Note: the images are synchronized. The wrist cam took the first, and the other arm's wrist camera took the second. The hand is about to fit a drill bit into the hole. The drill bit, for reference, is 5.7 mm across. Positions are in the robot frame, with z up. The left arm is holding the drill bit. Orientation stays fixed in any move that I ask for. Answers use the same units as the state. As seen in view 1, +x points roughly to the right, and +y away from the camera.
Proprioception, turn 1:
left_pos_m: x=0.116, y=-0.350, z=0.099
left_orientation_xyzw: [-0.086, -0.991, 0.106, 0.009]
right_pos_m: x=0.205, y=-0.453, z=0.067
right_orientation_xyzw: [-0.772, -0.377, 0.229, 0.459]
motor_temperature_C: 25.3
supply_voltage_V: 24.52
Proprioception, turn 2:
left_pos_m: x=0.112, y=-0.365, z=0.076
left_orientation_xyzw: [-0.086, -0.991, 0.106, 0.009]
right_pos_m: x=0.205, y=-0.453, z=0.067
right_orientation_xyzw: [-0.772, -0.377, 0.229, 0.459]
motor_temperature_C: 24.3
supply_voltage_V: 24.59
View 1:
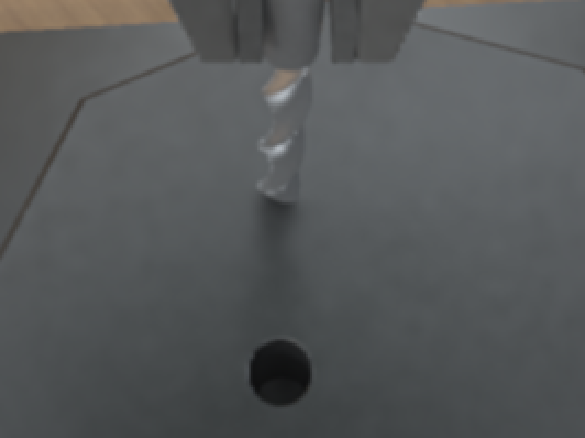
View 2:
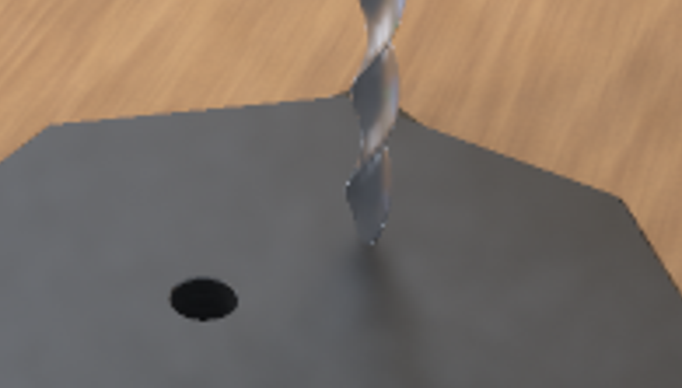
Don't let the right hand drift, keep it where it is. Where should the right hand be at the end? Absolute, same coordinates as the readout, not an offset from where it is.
x=0.205, y=-0.453, z=0.067
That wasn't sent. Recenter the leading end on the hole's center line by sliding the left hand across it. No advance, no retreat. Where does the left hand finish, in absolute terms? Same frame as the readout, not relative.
x=0.109, y=-0.388, z=0.076
